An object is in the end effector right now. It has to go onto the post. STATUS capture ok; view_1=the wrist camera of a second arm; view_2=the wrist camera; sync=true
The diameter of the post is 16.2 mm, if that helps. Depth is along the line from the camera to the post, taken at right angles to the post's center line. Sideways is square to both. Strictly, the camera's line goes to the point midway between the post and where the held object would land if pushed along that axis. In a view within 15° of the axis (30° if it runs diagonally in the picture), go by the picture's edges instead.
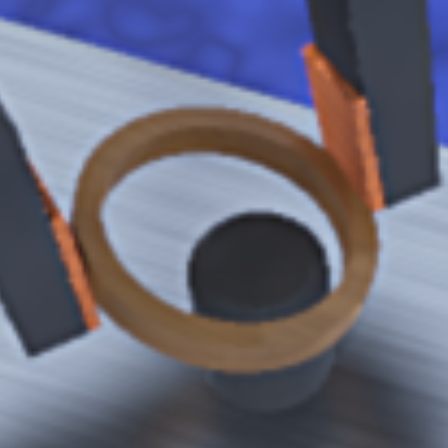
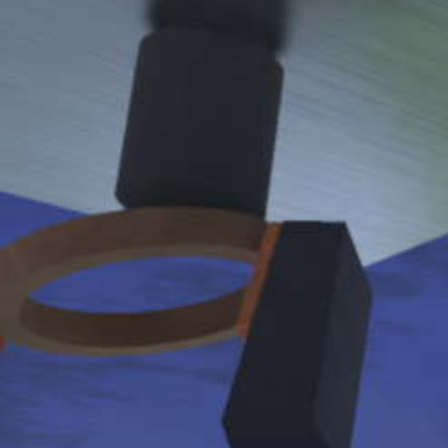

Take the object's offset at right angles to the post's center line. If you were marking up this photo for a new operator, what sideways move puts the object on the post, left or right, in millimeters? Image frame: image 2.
Right, 3.5 mm

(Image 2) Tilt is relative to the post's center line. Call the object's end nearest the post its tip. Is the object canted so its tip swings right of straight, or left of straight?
Left

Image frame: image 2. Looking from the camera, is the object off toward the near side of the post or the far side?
Far side

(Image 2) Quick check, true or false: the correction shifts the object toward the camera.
True
